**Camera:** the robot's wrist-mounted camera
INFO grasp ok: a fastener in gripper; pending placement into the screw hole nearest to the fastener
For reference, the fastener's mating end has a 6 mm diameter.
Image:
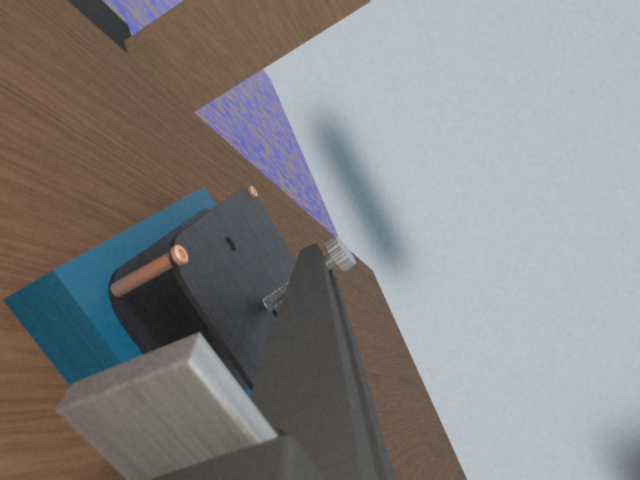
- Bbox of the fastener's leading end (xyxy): [262, 299, 271, 310]
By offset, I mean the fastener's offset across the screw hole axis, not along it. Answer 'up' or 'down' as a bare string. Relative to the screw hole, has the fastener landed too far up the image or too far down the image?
up
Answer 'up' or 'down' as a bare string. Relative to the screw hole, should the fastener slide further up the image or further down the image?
down
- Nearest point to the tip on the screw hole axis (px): (277, 316)
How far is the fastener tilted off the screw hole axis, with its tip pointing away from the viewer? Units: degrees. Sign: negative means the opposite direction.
1
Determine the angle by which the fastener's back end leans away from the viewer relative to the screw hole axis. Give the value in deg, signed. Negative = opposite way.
-1
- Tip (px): (267, 304)
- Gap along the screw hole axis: 0.5 mm
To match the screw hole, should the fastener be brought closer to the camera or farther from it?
Farther
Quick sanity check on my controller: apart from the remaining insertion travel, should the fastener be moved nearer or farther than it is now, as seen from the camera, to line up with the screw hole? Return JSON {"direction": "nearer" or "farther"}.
{"direction": "farther"}
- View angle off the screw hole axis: 69 degrees
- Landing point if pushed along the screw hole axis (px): (266, 305)
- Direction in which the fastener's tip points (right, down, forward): [-0.80, 0.57, 0.20]
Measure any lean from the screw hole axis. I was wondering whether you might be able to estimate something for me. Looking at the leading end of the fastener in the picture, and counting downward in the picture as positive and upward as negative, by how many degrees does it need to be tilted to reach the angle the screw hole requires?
-8°
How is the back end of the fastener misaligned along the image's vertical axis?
Tilted up
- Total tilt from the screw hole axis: 8 degrees
